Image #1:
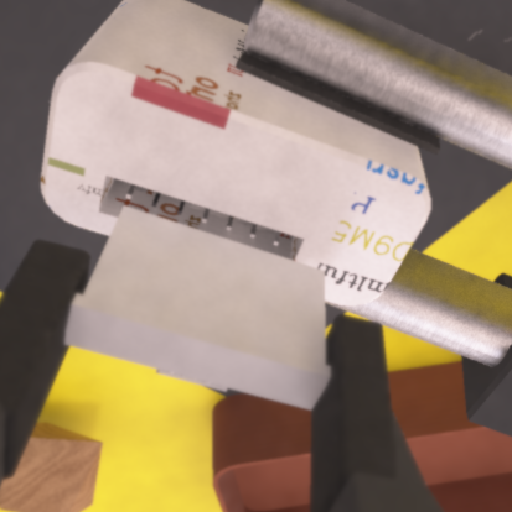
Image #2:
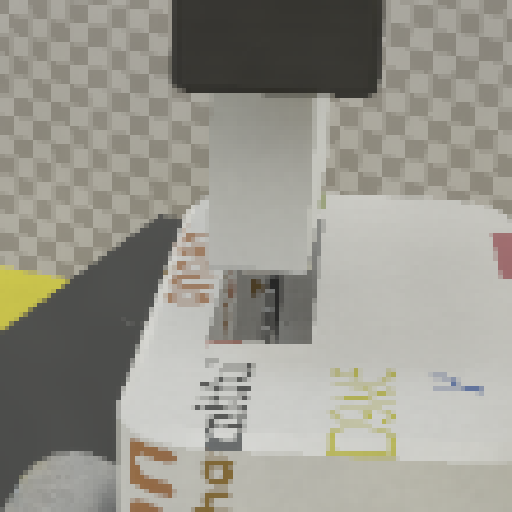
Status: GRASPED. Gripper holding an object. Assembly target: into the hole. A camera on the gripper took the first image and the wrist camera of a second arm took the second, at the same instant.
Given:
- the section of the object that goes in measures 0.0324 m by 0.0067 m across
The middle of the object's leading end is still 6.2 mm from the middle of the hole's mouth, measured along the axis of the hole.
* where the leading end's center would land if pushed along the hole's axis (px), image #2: (270, 289)
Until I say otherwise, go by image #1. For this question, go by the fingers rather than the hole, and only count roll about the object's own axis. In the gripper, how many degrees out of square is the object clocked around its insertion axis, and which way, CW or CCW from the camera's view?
4° CW
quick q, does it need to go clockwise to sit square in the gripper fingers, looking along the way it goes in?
no
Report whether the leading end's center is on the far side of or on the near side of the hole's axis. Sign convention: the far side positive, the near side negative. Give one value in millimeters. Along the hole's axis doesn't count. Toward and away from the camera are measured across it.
0.2
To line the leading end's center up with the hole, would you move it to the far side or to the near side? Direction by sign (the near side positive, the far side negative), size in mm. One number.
0.2
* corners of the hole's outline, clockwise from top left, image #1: (105, 175), (304, 239), (289, 270), (98, 211)
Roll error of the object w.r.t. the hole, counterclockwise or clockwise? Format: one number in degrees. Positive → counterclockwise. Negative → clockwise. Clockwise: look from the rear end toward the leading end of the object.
-1
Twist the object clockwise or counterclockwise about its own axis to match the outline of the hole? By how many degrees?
counterclockwise, 1°
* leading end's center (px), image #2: (273, 209)
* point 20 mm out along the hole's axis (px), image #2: (280, 17)
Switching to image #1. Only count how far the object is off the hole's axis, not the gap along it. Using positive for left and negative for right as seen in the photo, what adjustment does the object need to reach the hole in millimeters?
+4.0 mm
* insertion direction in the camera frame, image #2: [-0.05, 0.90, 0.43]
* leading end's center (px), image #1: (222, 254)
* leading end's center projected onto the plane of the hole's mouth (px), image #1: (226, 232)
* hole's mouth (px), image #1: (203, 225)
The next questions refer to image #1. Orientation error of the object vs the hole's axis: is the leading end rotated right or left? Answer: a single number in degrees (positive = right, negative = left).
0
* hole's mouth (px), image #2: (271, 273)
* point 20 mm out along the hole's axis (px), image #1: (182, 304)
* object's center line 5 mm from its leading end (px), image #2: (275, 144)
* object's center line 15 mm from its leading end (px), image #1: (209, 317)
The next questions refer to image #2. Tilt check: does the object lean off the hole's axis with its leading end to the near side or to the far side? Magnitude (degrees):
0°
